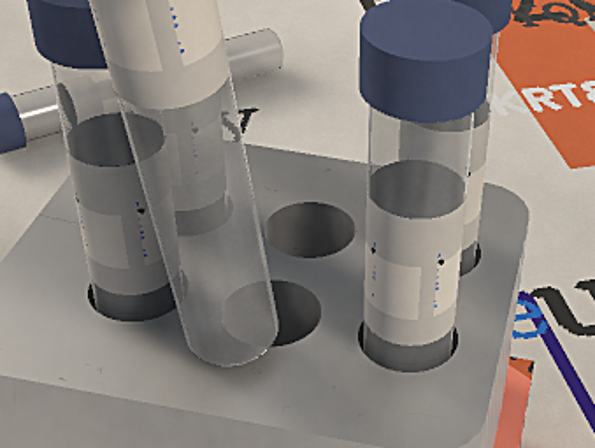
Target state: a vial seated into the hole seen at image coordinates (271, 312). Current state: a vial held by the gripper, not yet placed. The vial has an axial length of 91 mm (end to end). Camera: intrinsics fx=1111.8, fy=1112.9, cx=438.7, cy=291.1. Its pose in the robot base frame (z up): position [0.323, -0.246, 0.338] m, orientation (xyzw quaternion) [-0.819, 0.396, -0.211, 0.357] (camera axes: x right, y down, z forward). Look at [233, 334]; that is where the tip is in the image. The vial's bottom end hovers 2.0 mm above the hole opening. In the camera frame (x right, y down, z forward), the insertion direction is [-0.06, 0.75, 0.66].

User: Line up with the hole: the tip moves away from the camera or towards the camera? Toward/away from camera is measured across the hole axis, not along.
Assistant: away
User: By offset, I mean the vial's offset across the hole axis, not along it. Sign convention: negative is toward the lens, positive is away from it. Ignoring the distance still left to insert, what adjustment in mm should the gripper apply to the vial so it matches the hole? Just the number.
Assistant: 6
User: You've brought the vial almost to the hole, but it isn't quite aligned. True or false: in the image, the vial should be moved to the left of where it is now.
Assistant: False
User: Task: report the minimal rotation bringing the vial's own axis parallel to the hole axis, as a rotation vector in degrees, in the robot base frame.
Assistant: [1, 7, 0]
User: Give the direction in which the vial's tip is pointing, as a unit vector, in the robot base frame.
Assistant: [0.12, -0.02, -0.99]
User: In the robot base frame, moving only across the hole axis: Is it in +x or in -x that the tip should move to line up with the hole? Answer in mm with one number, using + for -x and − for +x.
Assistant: -9
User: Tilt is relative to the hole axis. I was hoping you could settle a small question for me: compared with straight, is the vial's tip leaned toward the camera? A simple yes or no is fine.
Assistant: No
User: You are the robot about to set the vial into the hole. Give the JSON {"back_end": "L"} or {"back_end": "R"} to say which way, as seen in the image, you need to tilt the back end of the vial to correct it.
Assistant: {"back_end": "R"}
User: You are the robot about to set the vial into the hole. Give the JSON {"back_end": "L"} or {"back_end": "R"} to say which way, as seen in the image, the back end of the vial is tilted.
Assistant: {"back_end": "L"}
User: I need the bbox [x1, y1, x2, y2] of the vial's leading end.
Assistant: [192, 304, 274, 366]
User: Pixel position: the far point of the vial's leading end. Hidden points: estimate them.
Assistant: [232, 305]
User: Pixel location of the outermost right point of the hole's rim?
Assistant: [321, 309]
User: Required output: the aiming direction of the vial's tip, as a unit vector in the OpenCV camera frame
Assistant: [0.03, 0.69, 0.72]
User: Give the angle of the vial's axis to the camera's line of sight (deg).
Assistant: 43°
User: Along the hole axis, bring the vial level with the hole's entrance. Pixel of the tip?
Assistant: [234, 344]
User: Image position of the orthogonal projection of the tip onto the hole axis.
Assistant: [271, 302]
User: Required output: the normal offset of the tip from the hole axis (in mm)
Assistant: 9 mm
